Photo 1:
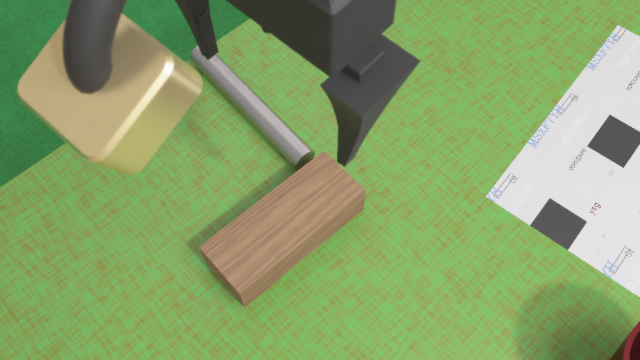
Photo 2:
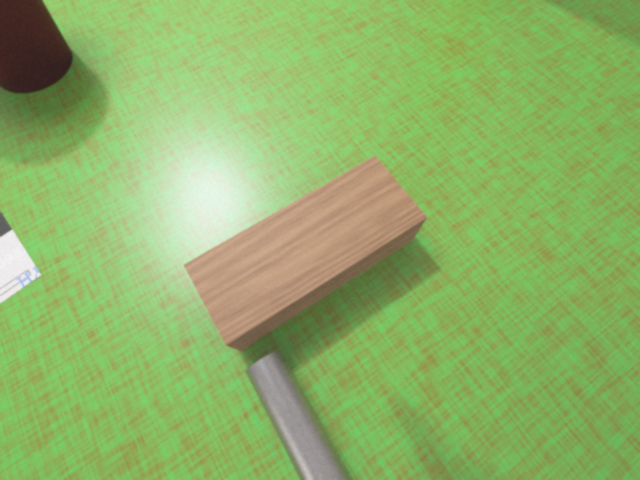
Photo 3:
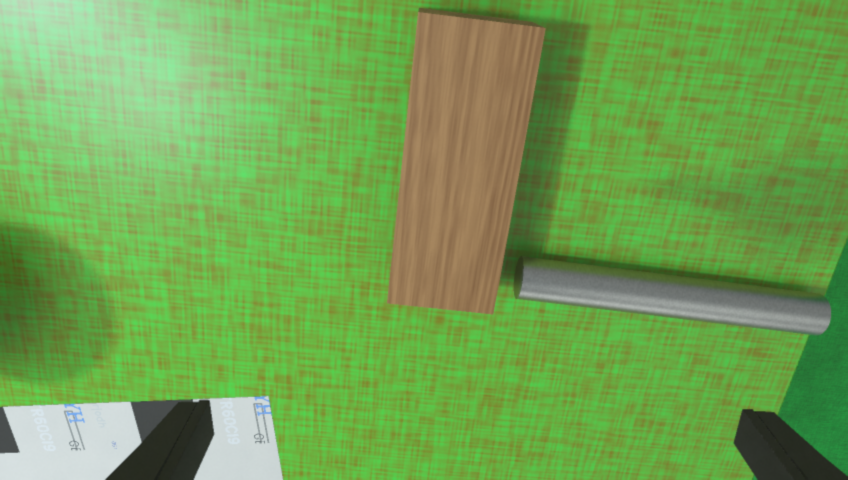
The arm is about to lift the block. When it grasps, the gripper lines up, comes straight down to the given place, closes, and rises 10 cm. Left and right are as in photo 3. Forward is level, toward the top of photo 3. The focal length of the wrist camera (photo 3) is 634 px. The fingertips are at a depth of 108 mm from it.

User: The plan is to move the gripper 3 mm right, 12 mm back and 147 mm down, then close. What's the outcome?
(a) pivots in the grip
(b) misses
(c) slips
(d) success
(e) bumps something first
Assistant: d

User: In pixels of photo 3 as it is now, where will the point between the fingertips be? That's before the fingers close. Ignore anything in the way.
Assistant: (454, 201)

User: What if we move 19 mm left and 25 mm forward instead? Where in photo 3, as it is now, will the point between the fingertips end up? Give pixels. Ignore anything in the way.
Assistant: (359, 290)

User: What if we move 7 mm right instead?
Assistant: (516, 420)

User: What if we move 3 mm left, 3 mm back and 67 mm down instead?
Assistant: (444, 267)

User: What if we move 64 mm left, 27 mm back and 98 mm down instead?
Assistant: (256, 292)

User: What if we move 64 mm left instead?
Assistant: (101, 420)

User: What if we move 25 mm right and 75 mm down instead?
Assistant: (546, 246)

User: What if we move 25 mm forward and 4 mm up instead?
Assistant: (482, 303)
